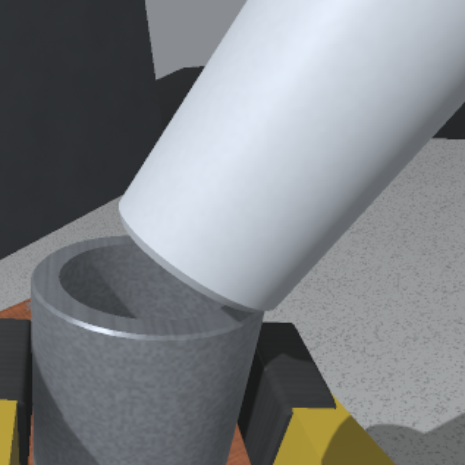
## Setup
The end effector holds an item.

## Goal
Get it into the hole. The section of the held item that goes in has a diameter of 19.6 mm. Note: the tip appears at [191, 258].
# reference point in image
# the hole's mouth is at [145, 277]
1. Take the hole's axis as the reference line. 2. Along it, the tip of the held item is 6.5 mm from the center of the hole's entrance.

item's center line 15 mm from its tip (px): [291, 127]
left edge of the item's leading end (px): [121, 215]
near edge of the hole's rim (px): [136, 318]
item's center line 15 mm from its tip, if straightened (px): [215, 107]
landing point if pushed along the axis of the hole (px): [183, 311]

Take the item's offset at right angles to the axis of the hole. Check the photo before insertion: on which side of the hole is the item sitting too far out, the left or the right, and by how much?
The right, 4.9 mm

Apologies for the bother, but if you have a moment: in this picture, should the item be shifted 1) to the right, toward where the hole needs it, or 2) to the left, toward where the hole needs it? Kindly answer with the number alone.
2

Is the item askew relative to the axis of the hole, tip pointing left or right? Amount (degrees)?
27.9 degrees left

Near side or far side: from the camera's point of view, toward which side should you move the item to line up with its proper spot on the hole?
Far side
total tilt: 28.4 degrees
